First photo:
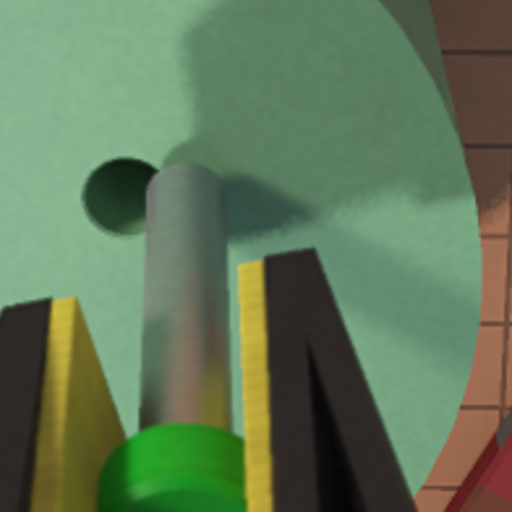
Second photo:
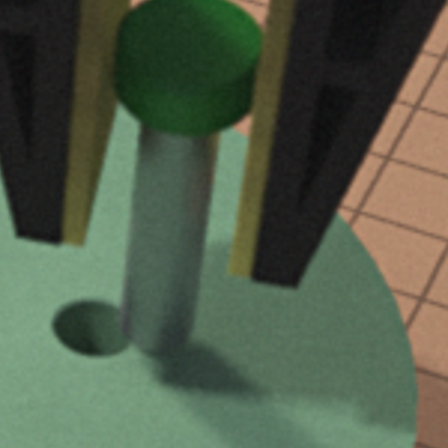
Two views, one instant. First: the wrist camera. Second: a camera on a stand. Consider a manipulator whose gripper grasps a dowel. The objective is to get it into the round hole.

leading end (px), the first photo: [186, 195]
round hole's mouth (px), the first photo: [127, 198]
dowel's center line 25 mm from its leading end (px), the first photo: [185, 455]
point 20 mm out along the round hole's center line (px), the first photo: [101, 352]
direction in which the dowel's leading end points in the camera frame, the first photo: [0.00, -0.45, 0.89]
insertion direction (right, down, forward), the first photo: [0.05, -0.30, 0.95]
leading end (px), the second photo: [156, 321]
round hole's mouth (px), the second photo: [95, 326]
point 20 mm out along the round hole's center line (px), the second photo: [117, 127]
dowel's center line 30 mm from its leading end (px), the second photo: [188, 57]
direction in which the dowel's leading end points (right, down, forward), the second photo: [0.04, 0.66, 0.75]
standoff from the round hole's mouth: 1.6 mm
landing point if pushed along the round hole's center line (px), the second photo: [154, 336]
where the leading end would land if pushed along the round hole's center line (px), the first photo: [187, 185]
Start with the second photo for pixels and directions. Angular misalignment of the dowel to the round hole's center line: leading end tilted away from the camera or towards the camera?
away
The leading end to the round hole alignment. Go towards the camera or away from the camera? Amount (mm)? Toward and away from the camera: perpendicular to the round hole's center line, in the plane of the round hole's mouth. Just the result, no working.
away, 0.2 mm
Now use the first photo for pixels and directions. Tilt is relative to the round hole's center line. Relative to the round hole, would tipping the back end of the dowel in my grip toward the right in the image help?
No
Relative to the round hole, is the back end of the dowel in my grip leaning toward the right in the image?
Yes
